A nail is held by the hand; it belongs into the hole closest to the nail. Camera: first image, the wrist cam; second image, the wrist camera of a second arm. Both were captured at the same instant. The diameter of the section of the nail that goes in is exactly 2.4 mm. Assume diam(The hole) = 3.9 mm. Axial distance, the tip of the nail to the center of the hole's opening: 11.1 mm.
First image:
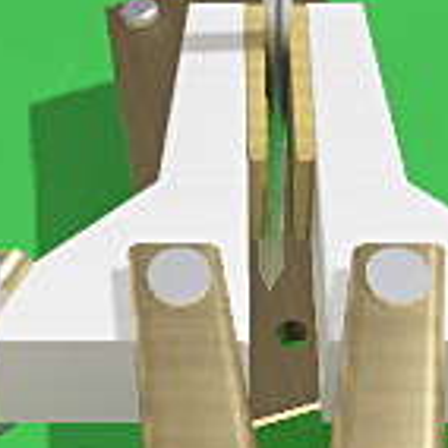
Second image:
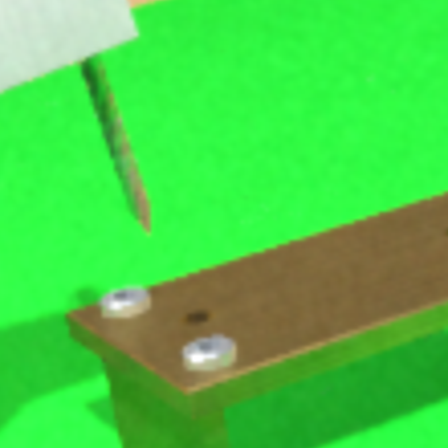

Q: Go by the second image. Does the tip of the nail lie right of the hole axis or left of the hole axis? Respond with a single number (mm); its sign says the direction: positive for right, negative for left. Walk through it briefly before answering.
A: Tip at (148,233), hole at (196,317)
Gap along the axis ≈ 11.1 mm
Pushed straight in, it lands at (167,324)
Its miss has a component of 30.5 px left
Scale that way ≈ 8.94 px/mm
Offset = 30.5 / 8.94 = 3.4 mm
=> -3.4

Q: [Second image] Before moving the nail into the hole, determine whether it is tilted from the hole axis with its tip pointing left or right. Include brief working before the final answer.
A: Tip at (148,233)
20 mm back along its center line: (95,79)
If it were straight, that would be at (113,60)
The difference has a component of 20.5 px left
At about 9.57 px/mm, that's 20.5 / 9.57 = 2.1 mm
Its top leans asin(2.1 / 20) = 6° that way, so its tip points right
=> right

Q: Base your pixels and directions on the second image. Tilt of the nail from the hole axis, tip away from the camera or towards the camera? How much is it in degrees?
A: away, 14 degrees

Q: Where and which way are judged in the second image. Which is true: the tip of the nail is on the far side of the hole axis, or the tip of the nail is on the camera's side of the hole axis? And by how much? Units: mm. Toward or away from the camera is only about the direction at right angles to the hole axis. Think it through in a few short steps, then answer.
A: The second image: tip at (148,233), hole at (196,317)
The first image: tip at (269,289), hole at (290,334)
Let g be the gap along the axis, d the offset away from the second image's camera, and s the offset to the right in the second image
s ≈ -3.4 mm
In the second image it looks 10.3 mm out along the axis: 0.94 g + 0.35 d = 10.3
In the first image it looks -0.9 mm across the axis (right is positive): -0.93 d + 0.36 s = -0.9
Solving: g = 11.1 mm, d = -0.3 mm
=> camera's side, 0.3 mm

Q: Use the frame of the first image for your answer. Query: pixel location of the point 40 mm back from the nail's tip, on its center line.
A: (277,20)

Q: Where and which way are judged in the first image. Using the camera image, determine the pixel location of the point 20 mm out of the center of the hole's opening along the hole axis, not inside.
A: (253,204)

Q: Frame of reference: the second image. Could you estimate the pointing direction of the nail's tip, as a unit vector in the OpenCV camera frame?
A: [0.15, 0.80, 0.59]

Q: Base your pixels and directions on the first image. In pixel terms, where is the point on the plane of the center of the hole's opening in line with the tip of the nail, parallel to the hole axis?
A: (289,360)
